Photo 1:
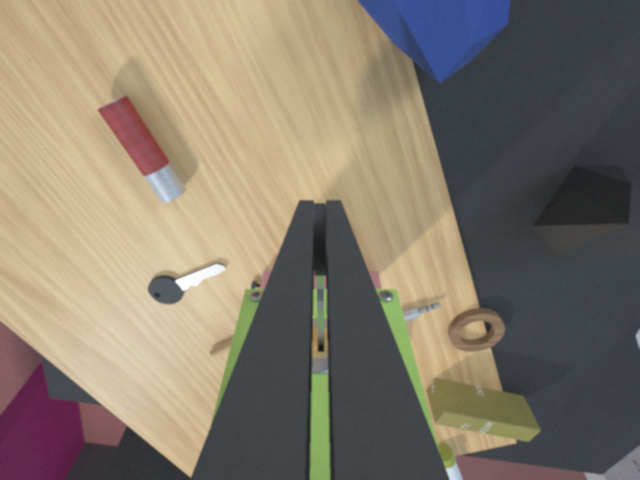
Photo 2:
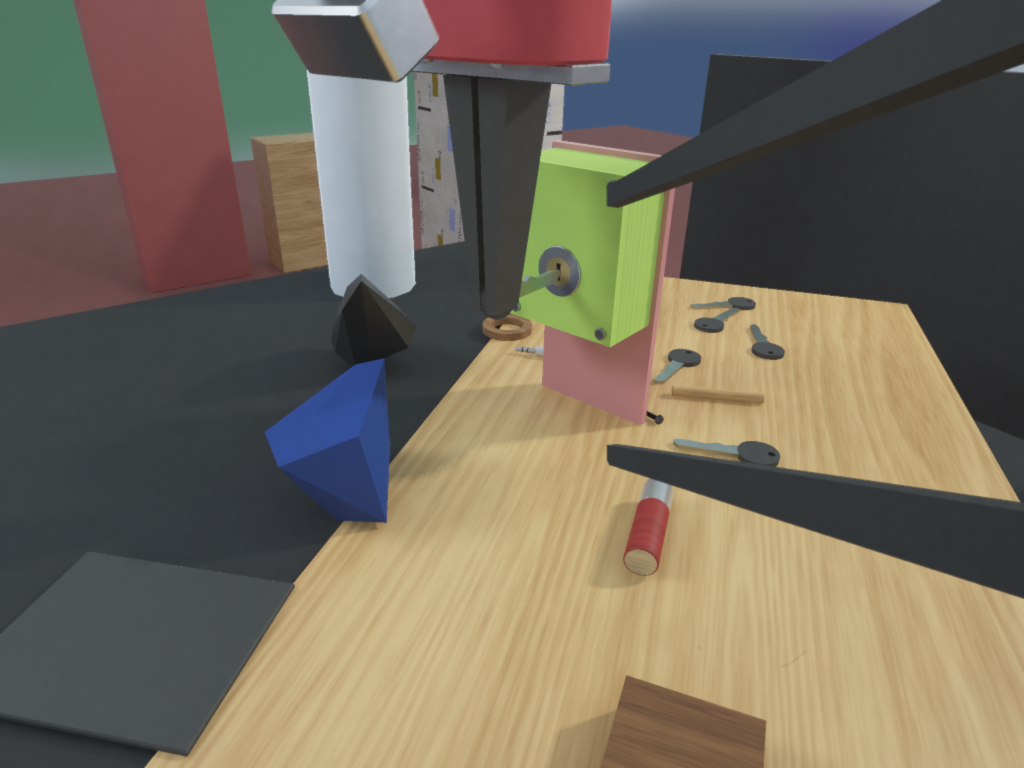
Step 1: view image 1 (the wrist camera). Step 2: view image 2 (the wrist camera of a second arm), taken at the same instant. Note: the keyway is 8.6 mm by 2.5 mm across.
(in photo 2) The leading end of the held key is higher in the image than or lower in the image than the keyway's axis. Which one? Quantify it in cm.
0.0 cm
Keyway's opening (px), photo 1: (320, 342)
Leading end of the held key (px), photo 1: (320, 342)
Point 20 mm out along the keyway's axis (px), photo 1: (320, 299)
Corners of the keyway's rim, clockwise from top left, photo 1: (317, 333), (324, 333), (324, 352), (317, 352)
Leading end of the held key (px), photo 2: (558, 272)
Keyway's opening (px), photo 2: (558, 271)
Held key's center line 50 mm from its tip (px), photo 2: (489, 300)
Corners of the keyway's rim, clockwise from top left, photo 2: (556, 262), (560, 263), (559, 281), (555, 279)
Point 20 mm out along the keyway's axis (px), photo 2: (532, 282)
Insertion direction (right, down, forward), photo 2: [0.65, -0.35, 0.68]
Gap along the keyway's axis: 0.0 cm
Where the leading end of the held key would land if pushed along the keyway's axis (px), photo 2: (558, 272)
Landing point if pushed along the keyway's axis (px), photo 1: (320, 342)
